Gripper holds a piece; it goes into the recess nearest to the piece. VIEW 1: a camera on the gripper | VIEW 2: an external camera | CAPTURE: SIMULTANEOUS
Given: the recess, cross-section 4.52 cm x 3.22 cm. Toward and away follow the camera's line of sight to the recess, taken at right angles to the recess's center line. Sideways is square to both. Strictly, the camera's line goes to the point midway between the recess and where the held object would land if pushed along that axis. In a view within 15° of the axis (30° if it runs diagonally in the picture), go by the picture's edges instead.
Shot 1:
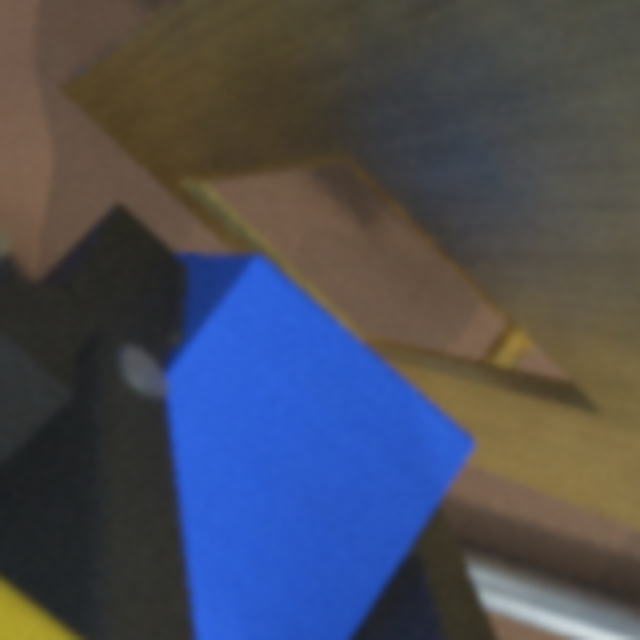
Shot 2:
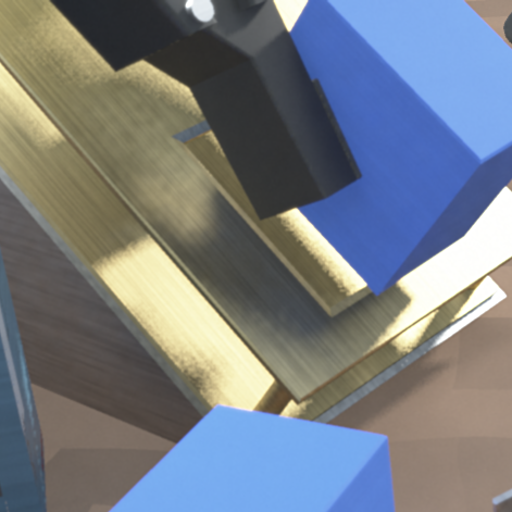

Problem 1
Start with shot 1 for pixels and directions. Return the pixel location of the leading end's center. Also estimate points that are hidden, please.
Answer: [287, 330]

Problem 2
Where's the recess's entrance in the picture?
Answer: [354, 277]

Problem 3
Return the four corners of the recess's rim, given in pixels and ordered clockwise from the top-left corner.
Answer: [192, 188], [350, 169], [578, 399], [357, 344]

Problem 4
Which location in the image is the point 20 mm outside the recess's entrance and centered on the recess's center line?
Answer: [244, 416]

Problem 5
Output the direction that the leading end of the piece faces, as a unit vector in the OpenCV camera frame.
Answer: [0.60, -0.77, 0.22]

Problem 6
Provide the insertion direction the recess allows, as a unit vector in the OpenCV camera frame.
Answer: [0.63, -0.74, 0.23]

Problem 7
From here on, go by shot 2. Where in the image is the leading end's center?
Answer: [348, 189]

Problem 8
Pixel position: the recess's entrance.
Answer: [310, 192]

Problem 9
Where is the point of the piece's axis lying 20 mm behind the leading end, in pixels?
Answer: [393, 124]

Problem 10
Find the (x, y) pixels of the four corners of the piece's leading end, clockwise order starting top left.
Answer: [230, 138], [322, 92], [460, 237], [375, 294]

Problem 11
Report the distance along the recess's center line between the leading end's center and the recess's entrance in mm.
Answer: 8.5 mm

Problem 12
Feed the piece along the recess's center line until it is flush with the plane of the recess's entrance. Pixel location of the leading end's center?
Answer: [330, 214]

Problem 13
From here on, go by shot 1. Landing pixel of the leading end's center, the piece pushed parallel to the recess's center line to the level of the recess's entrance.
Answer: [331, 275]

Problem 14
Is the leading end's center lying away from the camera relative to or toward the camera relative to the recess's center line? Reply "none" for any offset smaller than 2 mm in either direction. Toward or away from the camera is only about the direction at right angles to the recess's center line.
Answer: away

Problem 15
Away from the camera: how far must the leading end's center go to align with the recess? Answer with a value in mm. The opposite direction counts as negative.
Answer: -5.9

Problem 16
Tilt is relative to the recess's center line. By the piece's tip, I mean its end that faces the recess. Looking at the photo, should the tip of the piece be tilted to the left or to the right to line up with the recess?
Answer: To the right.

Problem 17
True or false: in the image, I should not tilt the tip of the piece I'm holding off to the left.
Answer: True

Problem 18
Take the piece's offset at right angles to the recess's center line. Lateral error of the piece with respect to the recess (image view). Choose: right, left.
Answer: Left

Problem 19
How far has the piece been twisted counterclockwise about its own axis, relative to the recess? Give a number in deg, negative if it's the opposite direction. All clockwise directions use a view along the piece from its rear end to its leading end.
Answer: +1

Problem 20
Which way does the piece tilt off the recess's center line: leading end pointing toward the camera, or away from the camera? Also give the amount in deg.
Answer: toward, 1°
